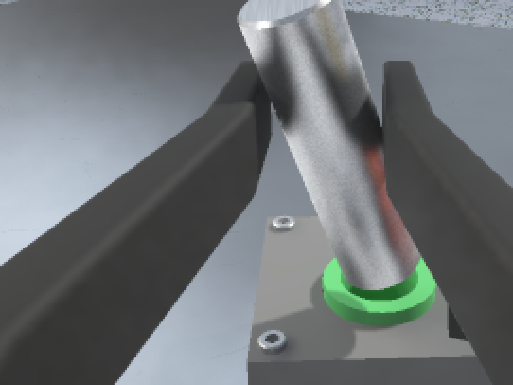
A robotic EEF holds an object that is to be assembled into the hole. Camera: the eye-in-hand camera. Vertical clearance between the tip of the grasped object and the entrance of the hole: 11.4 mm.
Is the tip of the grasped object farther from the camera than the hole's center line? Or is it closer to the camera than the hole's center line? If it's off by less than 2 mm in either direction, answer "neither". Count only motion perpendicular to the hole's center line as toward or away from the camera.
Closer
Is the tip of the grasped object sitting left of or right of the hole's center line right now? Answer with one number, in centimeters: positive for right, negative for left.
0.06
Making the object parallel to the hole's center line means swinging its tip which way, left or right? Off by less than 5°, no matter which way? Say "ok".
Left
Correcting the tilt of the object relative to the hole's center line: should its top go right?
Yes
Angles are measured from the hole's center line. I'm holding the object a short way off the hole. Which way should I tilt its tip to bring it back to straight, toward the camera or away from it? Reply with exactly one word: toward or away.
toward
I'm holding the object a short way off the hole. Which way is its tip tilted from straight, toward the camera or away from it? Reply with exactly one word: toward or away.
away
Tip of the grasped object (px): (382, 260)
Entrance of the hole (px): (379, 276)
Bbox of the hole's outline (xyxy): [340, 254, 418, 300]
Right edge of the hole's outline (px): (418, 277)
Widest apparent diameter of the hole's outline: 78 px
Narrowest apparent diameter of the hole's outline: 46 px
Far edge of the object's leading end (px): (380, 235)
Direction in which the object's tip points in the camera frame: [0.28, 0.82, 0.50]
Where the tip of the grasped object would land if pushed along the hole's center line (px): (381, 300)
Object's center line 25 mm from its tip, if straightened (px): (383, 167)
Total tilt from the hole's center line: 19°
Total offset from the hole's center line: 0.99 cm
